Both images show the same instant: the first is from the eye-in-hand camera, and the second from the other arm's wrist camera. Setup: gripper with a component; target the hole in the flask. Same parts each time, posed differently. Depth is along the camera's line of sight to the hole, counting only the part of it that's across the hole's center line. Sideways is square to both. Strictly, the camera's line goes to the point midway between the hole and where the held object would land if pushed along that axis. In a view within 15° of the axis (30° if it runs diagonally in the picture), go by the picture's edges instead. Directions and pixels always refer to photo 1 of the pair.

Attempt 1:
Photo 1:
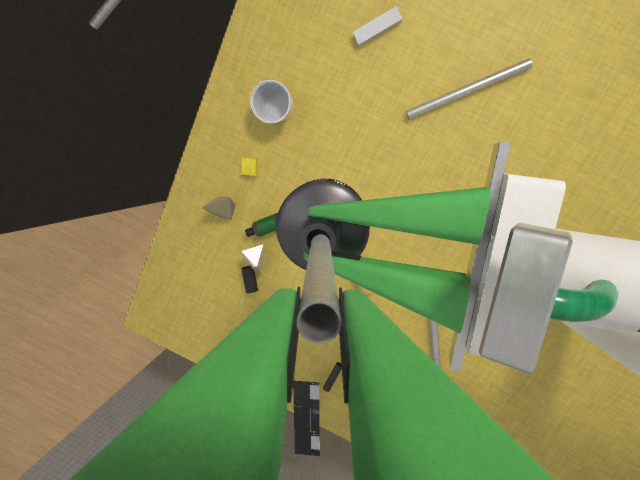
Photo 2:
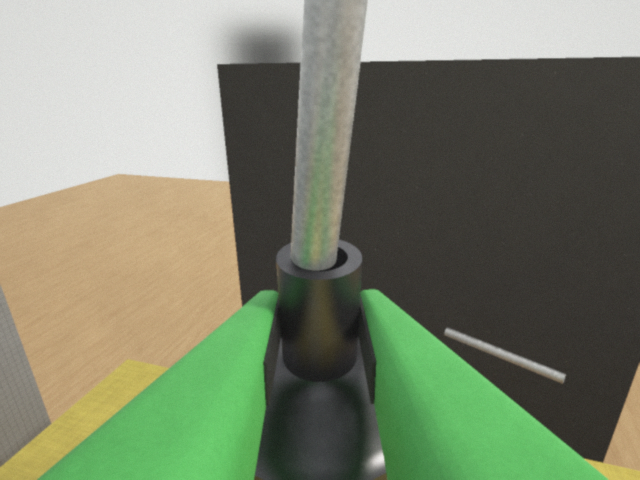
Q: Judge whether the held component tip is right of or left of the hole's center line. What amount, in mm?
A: right, 1.5 mm
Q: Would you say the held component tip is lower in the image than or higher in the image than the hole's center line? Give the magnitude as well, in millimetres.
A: lower, 1.6 mm
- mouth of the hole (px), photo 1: (318, 240)
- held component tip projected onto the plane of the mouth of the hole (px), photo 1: (320, 243)

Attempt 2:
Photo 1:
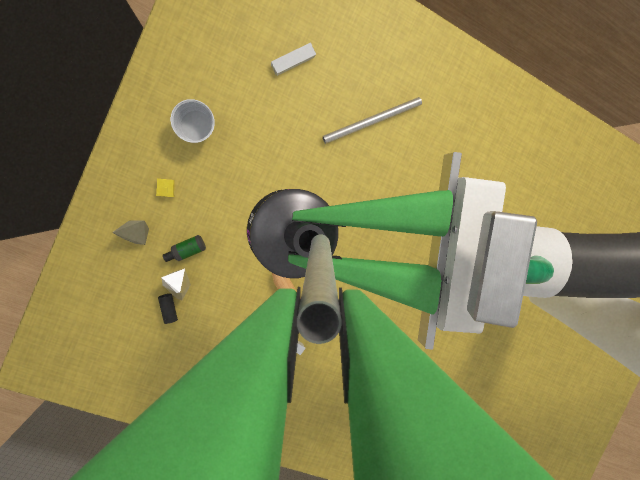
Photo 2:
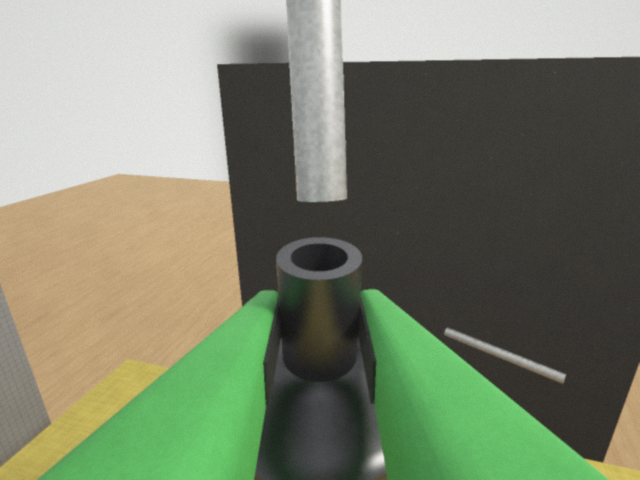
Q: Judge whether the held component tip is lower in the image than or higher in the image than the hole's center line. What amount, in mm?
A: higher, 1.5 mm
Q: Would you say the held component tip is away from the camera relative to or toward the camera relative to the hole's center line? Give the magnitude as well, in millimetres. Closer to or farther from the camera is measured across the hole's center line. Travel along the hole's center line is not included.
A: away, 2.0 mm
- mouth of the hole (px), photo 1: (309, 241)
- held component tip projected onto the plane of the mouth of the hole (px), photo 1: (313, 240)

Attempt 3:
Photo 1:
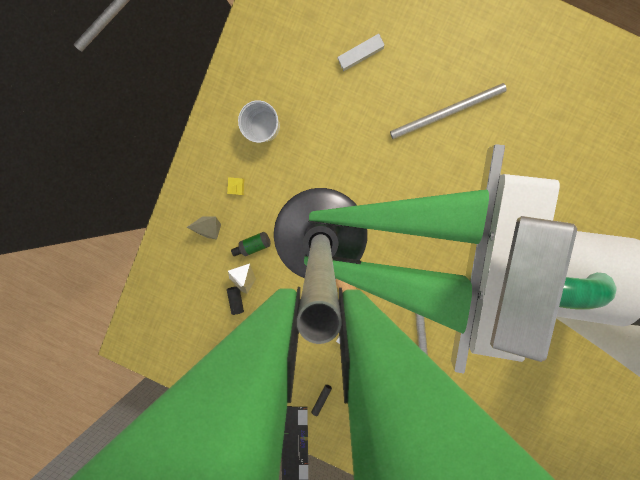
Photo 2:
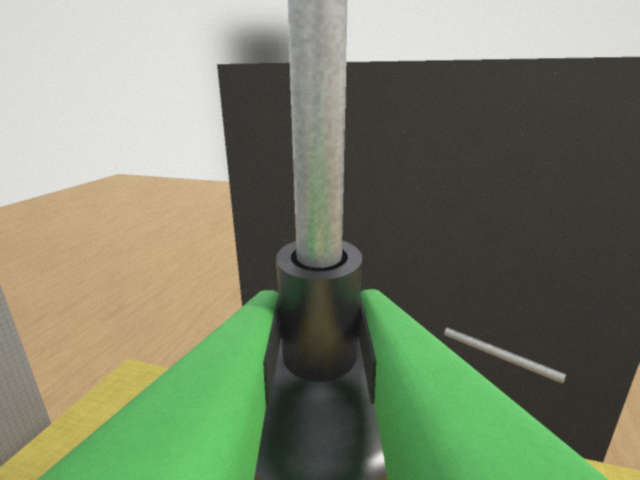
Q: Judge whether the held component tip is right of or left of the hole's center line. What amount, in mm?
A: 0.0 mm
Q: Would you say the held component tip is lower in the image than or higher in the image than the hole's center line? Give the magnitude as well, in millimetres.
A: 0.0 mm
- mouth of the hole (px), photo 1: (320, 243)
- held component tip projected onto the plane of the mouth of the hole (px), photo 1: (320, 243)
